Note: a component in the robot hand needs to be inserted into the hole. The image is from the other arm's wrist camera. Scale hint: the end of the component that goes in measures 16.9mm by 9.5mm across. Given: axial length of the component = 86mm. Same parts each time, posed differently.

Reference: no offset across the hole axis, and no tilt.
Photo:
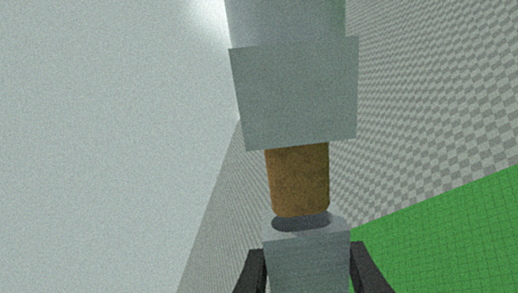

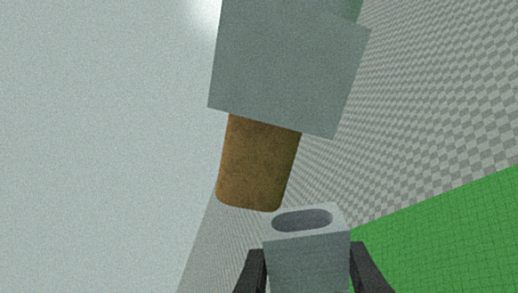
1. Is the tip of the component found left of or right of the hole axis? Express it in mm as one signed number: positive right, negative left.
-14.1
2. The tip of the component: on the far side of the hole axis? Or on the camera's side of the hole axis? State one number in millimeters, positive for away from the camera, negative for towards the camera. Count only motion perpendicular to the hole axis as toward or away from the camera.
-6.4
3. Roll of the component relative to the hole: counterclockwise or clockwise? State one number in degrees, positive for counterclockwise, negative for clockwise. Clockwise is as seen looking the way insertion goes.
2
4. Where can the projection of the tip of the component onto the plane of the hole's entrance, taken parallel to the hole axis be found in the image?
x=255, y=238
